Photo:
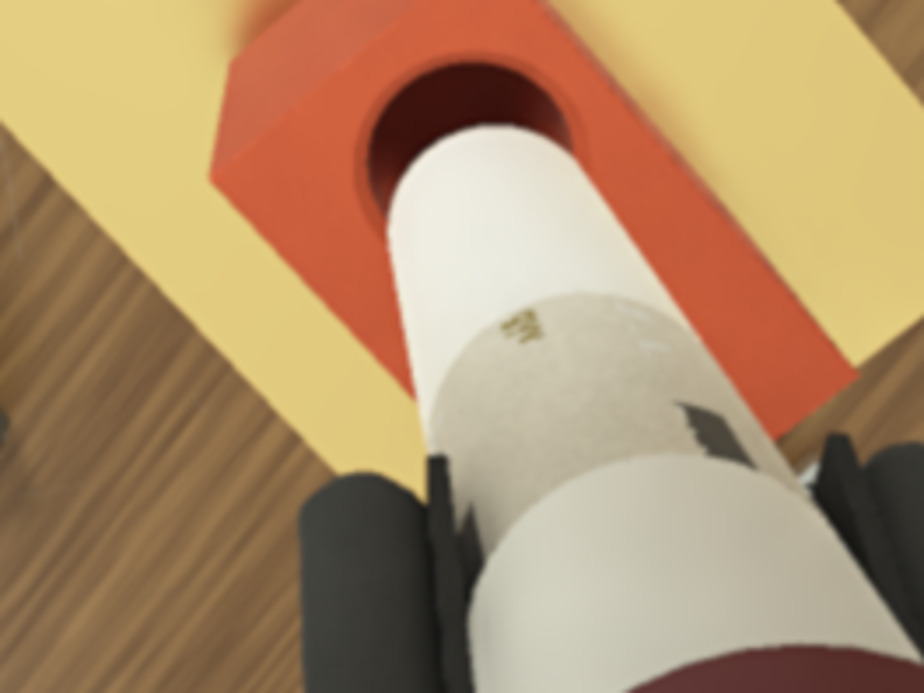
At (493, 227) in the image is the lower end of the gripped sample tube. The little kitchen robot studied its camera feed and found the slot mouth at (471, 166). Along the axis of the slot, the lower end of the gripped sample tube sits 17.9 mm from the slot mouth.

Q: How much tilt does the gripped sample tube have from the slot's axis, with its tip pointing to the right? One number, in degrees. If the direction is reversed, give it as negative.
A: -1

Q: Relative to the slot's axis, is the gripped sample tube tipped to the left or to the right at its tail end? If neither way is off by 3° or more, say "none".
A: none

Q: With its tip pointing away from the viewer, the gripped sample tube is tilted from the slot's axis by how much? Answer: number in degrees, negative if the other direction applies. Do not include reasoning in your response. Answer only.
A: 4

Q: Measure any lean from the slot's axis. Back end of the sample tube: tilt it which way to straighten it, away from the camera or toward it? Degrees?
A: Away from the camera, 4°

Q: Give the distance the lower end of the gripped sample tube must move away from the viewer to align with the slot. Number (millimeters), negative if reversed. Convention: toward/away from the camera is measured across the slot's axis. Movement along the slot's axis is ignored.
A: -2.4

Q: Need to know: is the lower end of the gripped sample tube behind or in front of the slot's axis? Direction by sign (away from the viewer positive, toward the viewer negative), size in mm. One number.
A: 2.4

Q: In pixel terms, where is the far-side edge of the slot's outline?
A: (503, 259)

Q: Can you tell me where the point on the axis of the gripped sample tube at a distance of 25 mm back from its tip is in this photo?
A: (521, 295)

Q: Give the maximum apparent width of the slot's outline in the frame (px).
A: 210

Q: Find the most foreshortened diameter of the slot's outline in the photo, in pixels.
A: 198

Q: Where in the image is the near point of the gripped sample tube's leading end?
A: (463, 140)

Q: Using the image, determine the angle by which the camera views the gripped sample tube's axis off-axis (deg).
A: 19

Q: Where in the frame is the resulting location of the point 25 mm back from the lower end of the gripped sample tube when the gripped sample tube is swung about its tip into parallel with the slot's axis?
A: (521, 308)

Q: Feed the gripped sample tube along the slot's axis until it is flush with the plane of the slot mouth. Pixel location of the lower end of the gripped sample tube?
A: (477, 181)

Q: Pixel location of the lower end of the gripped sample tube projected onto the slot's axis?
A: (487, 211)
